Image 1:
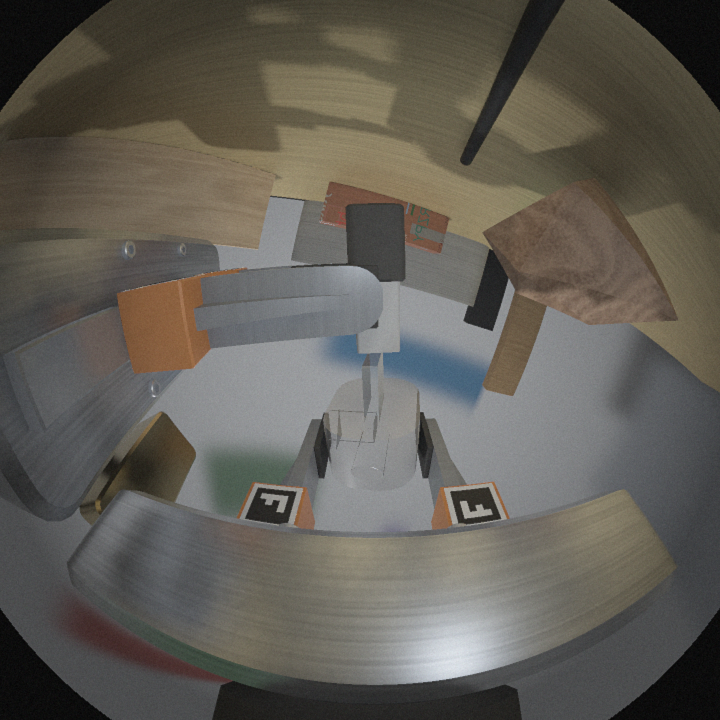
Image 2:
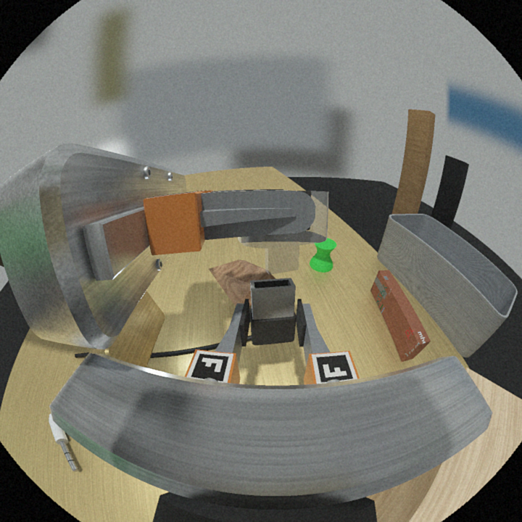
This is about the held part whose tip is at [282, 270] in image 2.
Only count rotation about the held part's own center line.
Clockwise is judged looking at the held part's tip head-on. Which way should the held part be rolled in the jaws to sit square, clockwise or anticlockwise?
anticlockwise
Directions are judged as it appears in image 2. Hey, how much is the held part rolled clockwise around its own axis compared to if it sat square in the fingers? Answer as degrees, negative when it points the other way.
-8
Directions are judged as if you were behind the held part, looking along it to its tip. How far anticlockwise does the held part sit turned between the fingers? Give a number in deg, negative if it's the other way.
8
